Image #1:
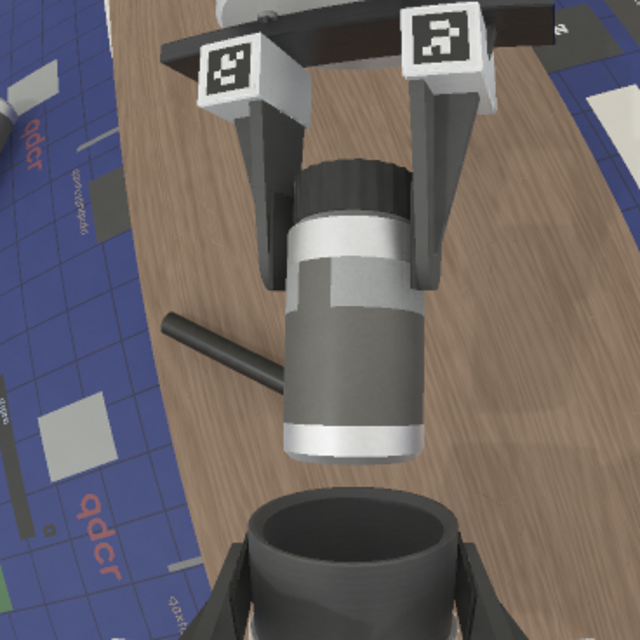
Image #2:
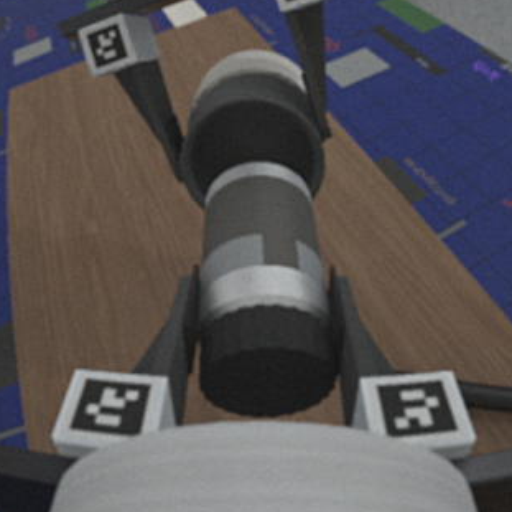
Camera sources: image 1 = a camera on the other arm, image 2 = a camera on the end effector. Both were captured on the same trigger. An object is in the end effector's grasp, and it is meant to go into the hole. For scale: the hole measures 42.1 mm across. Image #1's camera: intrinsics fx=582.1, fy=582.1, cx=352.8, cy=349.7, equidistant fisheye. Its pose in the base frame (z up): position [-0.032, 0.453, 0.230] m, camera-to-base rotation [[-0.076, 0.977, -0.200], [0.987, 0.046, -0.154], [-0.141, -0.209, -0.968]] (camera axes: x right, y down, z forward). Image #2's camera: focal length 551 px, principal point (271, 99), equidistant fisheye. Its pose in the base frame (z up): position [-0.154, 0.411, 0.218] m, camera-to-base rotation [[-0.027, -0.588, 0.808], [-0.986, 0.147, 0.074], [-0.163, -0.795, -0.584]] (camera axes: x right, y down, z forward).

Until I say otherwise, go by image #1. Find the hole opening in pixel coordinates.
(353, 519)
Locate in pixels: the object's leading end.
(353, 458)
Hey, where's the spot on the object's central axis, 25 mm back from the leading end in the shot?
(354, 352)
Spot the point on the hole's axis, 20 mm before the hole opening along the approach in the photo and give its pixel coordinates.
(353, 435)
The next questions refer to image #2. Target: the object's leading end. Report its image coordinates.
(258, 201)
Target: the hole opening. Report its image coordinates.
(252, 166)
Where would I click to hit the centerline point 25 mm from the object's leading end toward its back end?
(261, 257)
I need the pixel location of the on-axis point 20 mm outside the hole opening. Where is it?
(251, 195)
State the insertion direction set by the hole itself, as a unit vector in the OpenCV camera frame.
[-0.01, -0.32, 0.95]
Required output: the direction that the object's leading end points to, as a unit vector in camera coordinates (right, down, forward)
[-0.05, -0.47, 0.88]
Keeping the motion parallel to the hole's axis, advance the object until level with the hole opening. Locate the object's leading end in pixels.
(258, 182)
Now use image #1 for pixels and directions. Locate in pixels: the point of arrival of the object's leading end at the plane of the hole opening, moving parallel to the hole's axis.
(353, 509)
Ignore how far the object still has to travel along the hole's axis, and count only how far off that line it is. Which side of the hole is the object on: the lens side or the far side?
the far side
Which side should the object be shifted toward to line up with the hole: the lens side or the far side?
the lens side
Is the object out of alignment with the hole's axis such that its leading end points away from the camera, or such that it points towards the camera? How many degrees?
10 degrees towards
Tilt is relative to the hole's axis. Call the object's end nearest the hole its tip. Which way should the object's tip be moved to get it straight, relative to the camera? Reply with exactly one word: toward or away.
away
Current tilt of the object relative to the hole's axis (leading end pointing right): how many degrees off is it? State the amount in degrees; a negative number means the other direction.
-1
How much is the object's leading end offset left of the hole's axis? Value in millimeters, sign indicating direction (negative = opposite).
0.0
